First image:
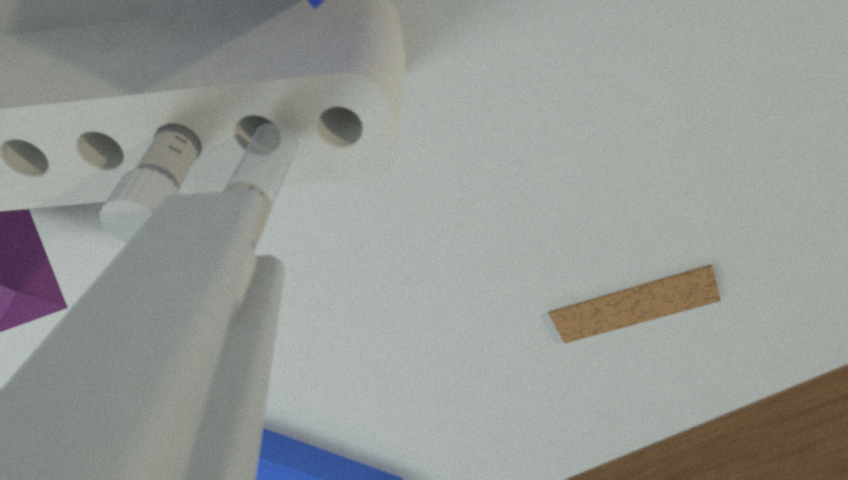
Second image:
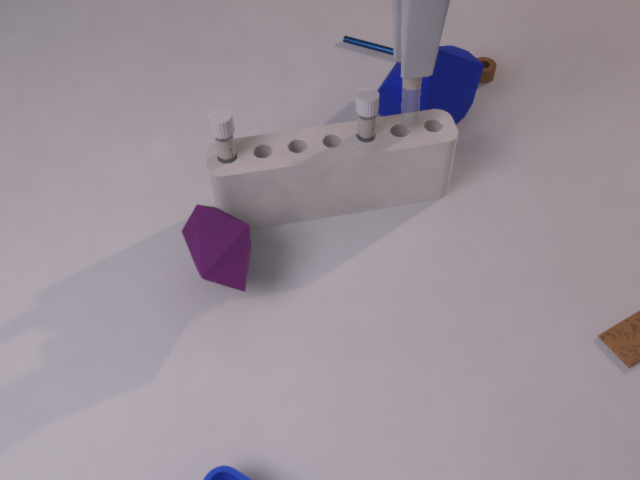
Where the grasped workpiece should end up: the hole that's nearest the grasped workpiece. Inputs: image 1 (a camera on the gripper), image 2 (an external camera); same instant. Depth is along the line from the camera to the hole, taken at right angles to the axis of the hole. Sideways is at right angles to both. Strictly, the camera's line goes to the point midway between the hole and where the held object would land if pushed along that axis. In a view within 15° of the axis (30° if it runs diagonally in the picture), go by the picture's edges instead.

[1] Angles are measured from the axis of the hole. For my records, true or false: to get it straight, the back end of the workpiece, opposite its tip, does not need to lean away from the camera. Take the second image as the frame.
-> True
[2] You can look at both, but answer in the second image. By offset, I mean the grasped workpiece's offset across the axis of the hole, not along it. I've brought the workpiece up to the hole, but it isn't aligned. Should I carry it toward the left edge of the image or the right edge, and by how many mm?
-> The left edge, 4.8 mm
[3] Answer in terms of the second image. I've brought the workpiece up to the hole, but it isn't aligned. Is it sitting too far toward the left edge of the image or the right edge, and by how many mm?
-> The right edge, 4.8 mm
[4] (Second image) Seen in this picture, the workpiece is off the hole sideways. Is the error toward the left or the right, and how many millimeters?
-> Toward the right, 4.8 mm
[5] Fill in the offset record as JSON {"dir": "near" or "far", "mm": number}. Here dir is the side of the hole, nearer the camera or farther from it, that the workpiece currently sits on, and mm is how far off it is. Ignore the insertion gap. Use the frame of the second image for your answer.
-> {"dir": "far", "mm": 2.2}
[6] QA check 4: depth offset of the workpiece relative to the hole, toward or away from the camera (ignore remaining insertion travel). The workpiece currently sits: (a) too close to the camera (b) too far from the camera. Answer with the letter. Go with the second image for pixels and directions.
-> b
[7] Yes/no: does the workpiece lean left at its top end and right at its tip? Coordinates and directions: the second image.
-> yes
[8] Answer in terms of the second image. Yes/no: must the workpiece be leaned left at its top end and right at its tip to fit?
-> no
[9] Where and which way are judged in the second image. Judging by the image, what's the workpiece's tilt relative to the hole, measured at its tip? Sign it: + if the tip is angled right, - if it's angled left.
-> 2°
